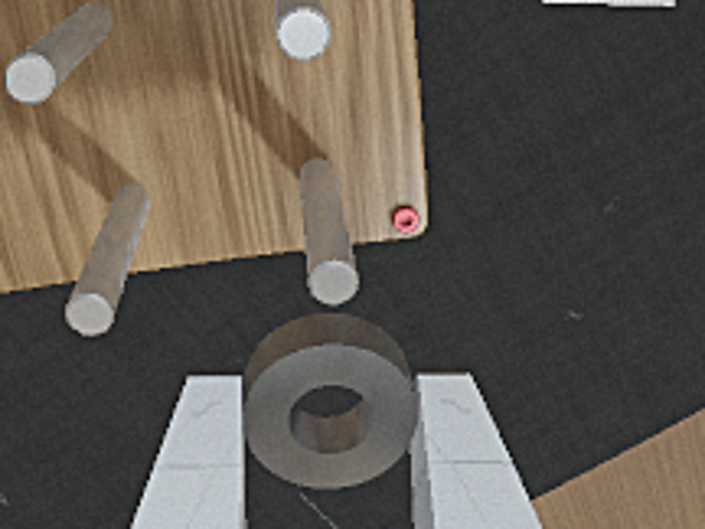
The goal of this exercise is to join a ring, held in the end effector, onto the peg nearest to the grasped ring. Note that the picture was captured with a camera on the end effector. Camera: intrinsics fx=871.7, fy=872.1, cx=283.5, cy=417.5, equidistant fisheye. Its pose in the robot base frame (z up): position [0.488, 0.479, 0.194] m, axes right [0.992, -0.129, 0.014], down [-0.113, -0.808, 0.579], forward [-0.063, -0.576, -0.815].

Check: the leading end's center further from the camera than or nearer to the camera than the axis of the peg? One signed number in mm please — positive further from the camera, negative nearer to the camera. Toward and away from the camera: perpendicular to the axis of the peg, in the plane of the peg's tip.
0.3
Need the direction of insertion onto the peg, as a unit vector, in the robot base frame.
[0.00, 0.00, -1.00]
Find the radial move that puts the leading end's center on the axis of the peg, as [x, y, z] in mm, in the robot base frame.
[2.8, 0.4, 0.0]
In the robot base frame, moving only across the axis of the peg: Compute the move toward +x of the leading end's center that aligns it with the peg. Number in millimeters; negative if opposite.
2.8
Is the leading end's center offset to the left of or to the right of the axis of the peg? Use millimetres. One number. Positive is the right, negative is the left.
-2.8
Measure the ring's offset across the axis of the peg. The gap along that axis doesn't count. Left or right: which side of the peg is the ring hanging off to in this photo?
left
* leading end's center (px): [327, 384]
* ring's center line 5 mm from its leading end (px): [329, 405]
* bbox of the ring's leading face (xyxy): [244, 311, 409, 450]
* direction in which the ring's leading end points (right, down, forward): [-0.01, -0.58, 0.82]
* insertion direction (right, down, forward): [-0.01, -0.58, 0.82]
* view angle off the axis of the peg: 27°
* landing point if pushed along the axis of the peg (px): [317, 288]
